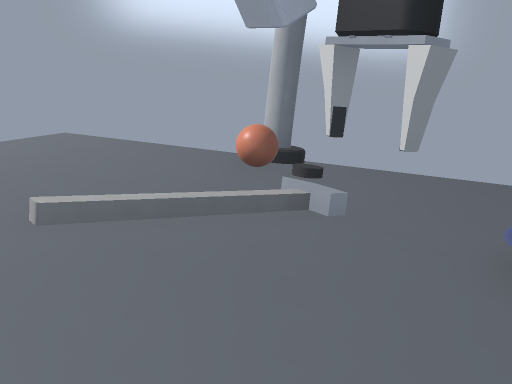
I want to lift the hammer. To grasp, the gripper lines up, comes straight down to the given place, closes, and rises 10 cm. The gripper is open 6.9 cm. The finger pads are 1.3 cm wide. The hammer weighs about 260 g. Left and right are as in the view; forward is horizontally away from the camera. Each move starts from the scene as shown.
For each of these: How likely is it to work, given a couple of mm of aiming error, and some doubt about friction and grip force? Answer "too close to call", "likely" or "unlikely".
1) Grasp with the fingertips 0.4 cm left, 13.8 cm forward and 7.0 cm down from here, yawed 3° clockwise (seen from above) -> unlikely
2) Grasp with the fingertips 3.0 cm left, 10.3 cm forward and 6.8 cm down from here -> likely
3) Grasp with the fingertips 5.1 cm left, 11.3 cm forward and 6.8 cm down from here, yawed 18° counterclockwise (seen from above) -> likely
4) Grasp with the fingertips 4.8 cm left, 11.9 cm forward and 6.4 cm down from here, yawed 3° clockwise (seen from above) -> likely
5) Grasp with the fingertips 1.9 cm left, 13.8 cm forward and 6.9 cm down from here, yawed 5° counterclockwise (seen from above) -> unlikely
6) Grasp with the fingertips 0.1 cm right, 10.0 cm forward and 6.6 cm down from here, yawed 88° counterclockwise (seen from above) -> likely
